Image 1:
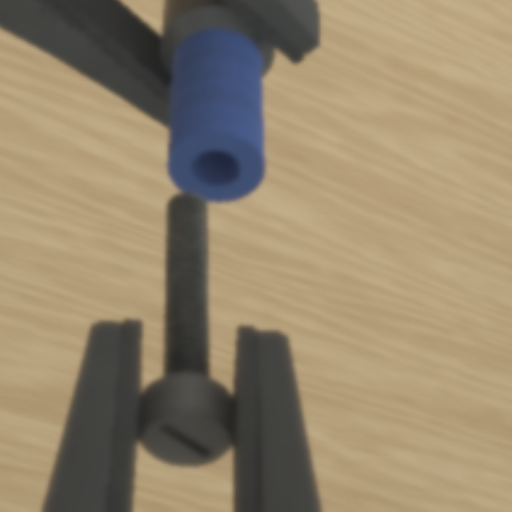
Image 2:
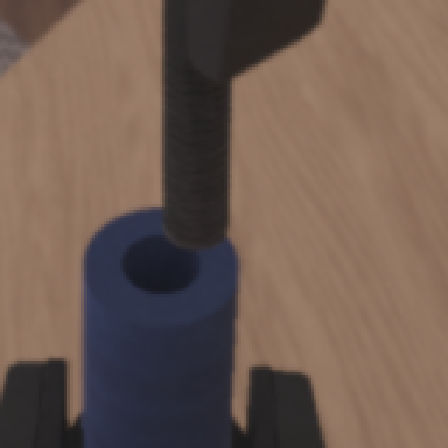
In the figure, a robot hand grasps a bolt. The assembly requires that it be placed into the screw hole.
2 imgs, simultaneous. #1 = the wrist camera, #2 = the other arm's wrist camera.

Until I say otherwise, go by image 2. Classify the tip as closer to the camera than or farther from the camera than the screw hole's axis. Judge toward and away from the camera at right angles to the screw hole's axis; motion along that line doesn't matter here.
closer
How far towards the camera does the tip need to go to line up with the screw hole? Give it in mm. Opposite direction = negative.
-1.8
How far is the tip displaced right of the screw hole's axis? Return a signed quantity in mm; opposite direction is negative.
2.0
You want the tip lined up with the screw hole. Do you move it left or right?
left
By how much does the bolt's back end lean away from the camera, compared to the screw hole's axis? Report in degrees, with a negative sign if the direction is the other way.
1
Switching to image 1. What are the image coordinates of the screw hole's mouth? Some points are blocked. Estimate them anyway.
(215, 168)
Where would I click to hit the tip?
(187, 205)
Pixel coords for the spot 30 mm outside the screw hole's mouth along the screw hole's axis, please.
(211, 469)
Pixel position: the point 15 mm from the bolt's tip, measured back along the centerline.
(186, 346)
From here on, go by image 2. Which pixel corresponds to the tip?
(196, 228)
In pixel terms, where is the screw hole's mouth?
(161, 263)
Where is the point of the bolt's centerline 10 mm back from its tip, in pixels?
(197, 87)
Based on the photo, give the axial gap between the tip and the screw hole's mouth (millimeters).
4.6
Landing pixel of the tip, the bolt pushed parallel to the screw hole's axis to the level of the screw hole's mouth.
(193, 287)
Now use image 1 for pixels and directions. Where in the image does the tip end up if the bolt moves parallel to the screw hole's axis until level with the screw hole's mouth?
(188, 168)
